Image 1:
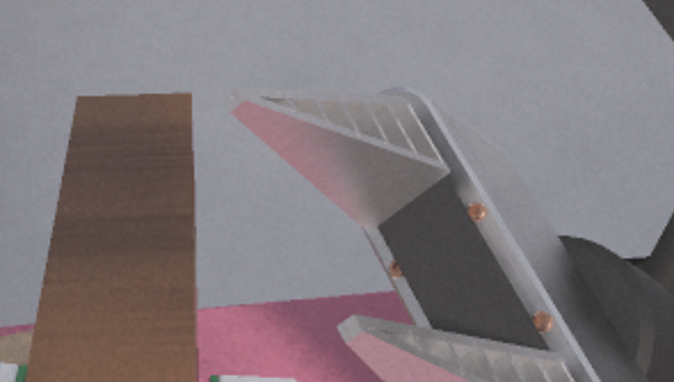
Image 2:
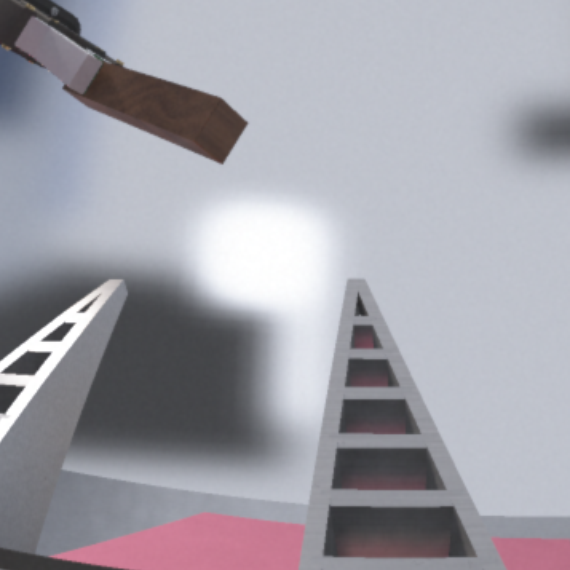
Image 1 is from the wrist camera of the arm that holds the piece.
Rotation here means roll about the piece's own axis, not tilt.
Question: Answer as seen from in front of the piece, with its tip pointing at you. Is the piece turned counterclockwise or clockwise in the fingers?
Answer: clockwise
